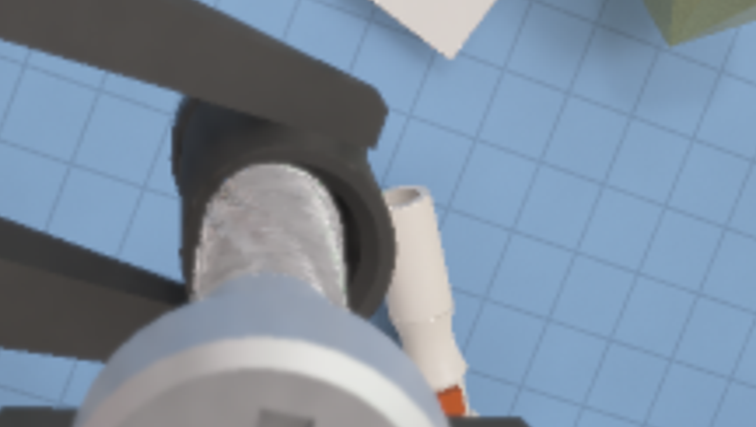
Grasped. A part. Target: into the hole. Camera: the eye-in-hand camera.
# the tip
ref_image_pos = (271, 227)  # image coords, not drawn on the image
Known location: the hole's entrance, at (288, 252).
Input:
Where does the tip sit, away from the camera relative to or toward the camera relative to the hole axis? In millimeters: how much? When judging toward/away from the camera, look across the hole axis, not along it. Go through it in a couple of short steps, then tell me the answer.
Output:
Tip at (271, 227), hole at (288, 252)
Gap along the axis ≈ 1.8 mm
Pushed straight in, it lands at (271, 223)
Its miss has a component of 31.7 px toward the camera
Scale that way ≈ 8.37 px/mm
Offset = 31.7 / 8.37 = 3.8 mm
=> toward, 3.8 mm

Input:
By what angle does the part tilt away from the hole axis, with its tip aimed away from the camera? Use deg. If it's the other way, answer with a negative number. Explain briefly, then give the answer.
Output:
Tip at (271, 227)
50 mm back along its center line: (265, 379)
If it were straight, that would be at (296, 370)
The difference has a component of 4.2 px away from the camera
At about 10.81 px/mm, that's 4.2 / 10.81 = 0.4 mm
Its back end leans asin(0.4 / 50) = 0° that way
=> 0

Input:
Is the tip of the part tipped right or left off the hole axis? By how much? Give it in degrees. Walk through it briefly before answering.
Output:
Tip at (271, 227)
50 mm back along its center line: (265, 379)
If it were straight, that would be at (296, 370)
The difference has a component of 32.3 px left
At about 11.21 px/mm, that's 32.3 / 11.21 = 2.9 mm
Its back end leans asin(2.9 / 50) = 3° that way, so its tip points right
=> right, 3 deg

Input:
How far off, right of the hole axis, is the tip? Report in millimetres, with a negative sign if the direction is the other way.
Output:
-1.4

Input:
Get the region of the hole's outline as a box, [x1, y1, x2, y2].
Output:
[214, 179, 362, 324]

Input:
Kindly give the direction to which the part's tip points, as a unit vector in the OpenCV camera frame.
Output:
[0.01, -0.14, 0.99]

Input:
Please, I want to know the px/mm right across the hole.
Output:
8.6
